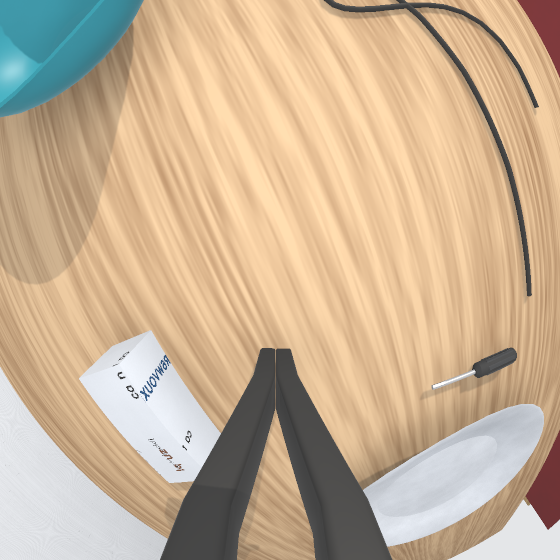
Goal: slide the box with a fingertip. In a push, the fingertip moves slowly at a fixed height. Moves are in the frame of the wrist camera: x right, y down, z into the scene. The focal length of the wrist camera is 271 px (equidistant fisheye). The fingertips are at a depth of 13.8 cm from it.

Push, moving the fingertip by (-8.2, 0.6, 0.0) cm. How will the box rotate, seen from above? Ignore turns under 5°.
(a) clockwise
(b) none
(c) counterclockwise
c
